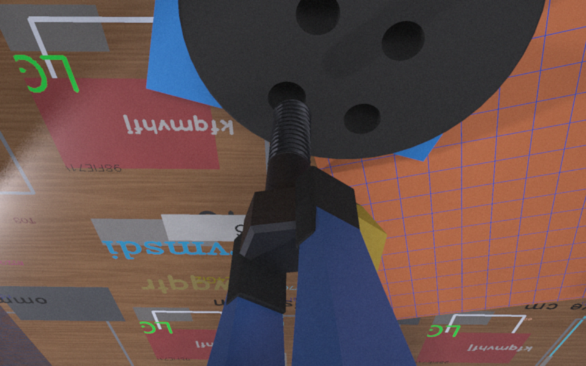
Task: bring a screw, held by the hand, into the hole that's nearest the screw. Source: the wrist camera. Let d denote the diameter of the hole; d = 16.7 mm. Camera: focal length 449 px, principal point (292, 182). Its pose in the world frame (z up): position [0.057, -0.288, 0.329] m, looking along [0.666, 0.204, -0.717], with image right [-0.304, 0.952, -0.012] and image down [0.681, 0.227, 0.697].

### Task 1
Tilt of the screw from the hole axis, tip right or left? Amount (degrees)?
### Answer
Right, 1°
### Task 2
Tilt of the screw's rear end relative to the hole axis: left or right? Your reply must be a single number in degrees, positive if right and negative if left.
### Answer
-1
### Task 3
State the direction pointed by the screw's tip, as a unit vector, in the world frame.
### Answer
[-0.04, 0.01, -1.00]
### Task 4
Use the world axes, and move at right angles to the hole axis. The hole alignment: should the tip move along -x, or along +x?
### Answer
+x
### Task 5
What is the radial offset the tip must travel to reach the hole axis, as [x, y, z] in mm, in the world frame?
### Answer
[1.3, -2.0, 0.0]
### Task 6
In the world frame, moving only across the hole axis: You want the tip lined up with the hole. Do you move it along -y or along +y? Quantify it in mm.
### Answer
-y, 2 mm
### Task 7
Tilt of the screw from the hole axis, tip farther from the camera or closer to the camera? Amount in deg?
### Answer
Closer, 2°
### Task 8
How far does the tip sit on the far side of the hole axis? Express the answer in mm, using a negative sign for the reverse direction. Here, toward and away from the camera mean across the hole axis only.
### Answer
-1
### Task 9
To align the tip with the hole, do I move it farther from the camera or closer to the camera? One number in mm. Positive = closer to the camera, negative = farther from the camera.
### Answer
-1
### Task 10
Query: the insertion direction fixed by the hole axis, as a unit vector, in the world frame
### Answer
[0.00, 0.00, -1.00]
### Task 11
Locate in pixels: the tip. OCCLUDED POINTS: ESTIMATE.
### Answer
(292, 113)
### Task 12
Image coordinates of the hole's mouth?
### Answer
(287, 98)
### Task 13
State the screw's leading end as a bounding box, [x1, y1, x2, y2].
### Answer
[274, 99, 309, 127]
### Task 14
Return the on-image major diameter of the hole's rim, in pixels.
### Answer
38 px
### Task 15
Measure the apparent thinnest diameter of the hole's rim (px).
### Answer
32 px
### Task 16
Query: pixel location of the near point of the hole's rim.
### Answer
(287, 81)
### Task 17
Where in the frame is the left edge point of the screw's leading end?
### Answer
(274, 113)
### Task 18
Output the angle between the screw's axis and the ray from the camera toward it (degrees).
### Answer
37°
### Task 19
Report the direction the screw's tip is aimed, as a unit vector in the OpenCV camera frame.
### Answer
[0.03, -0.72, 0.70]
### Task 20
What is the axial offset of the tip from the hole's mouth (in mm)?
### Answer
12 mm
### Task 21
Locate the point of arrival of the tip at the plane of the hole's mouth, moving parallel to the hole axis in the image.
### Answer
(292, 97)
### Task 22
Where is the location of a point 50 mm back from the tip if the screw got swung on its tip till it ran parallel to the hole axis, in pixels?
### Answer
(290, 202)
